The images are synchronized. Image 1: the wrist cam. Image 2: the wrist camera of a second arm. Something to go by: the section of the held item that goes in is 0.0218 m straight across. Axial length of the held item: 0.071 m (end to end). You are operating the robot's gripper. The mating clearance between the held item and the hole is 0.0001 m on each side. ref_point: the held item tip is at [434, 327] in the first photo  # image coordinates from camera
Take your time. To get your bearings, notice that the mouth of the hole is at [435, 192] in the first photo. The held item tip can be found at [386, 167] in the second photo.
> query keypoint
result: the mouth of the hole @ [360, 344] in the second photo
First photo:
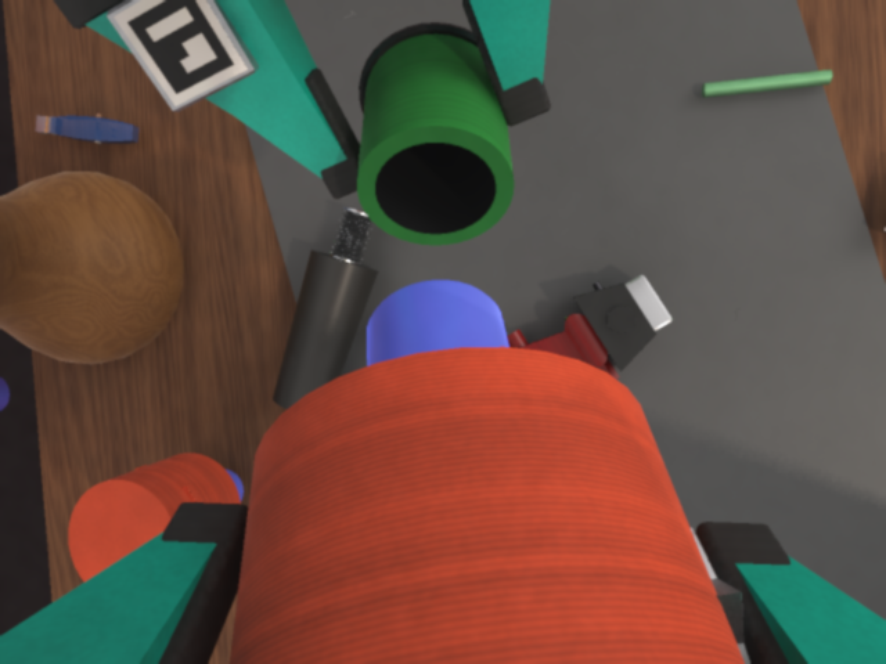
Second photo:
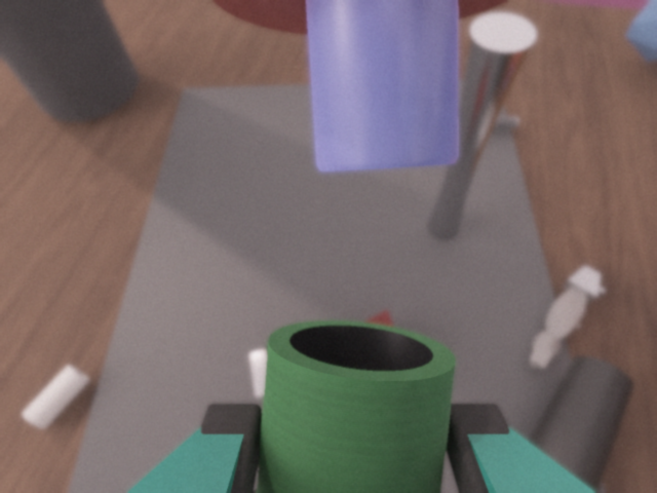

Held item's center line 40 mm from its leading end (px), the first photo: [468, 581]
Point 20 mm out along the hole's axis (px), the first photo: [436, 277]
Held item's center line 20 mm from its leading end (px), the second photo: [381, 30]
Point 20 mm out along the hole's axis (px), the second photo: [372, 214]
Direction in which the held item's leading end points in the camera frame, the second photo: [0.06, 0.98, 0.18]
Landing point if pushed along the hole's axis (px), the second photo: [369, 339]
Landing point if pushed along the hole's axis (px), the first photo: [433, 206]
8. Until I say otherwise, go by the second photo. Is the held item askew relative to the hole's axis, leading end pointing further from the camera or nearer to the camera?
Further
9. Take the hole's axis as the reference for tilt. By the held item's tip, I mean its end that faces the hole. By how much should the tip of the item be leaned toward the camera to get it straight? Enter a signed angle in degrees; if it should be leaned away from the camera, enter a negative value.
7°
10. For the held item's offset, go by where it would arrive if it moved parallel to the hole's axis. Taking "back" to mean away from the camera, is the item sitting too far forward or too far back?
too far back
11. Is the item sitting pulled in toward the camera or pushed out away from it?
Pushed out away from the camera, 3.2 mm.
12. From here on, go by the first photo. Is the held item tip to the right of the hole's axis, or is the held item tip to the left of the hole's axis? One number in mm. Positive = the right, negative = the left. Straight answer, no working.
-0.4
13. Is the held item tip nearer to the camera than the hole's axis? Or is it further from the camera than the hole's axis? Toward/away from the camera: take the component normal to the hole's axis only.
Further
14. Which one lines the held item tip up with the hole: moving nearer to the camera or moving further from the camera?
Nearer
